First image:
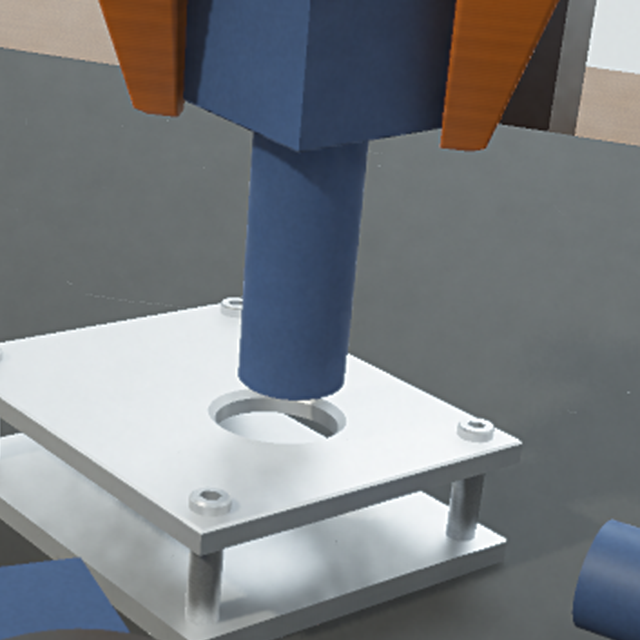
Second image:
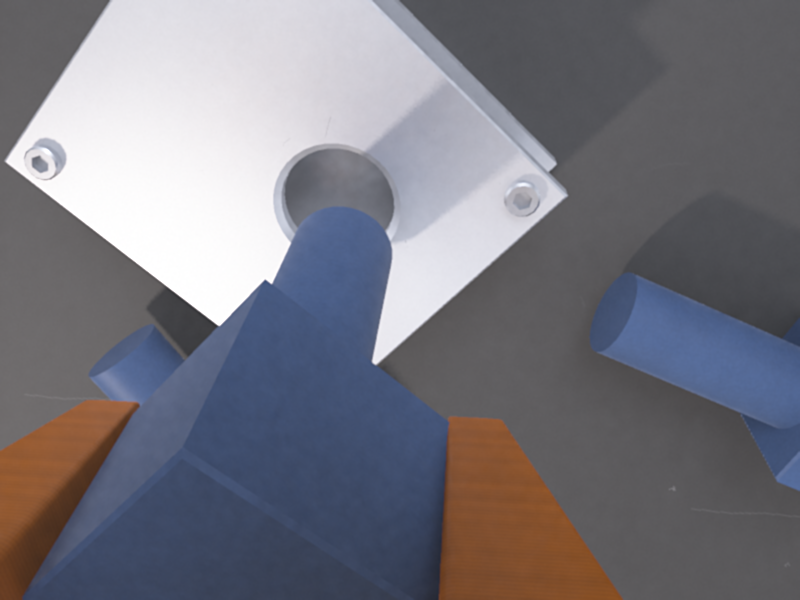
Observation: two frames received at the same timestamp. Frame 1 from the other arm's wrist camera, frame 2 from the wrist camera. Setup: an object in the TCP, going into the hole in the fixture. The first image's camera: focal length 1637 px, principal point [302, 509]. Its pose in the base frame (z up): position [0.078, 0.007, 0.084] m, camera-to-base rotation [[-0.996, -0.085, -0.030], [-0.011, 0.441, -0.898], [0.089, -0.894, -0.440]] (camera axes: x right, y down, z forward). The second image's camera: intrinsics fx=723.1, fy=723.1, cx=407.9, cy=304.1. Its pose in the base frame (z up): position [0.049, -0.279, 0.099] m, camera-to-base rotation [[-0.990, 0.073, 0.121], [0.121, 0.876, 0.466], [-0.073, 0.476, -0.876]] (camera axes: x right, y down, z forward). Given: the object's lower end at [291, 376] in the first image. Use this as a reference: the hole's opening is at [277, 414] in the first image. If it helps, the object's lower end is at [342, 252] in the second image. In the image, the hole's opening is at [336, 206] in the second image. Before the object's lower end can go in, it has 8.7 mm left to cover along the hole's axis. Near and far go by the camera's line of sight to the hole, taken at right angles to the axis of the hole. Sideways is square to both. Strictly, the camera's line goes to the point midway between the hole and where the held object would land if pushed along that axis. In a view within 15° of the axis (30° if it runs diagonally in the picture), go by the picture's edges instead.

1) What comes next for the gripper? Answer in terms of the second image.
Tilt the object's back end 3 deg nearer to the camera, pivoting on its tip. Move the object 4 mm to the left and 4 mm nearer to the camera. Then guide it straight in.
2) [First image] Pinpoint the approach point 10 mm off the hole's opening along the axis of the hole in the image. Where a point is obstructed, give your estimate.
[282, 356]
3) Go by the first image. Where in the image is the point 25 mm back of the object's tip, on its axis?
[303, 224]
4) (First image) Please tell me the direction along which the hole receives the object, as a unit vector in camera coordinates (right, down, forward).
[-0.09, 0.89, 0.44]
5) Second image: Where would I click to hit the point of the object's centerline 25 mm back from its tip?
[314, 337]
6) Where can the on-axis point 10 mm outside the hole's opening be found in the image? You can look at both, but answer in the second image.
[326, 228]
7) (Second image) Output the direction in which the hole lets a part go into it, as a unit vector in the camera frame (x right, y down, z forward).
[0.07, -0.48, 0.88]
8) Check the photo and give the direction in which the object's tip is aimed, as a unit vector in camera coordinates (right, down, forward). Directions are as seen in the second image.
[0.08, -0.53, 0.85]
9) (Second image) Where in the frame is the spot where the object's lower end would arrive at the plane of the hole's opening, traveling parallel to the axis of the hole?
[350, 232]
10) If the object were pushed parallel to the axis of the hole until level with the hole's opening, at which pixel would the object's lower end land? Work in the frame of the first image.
[286, 428]
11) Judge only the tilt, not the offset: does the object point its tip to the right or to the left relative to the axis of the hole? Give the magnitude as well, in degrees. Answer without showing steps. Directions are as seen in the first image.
1 deg right
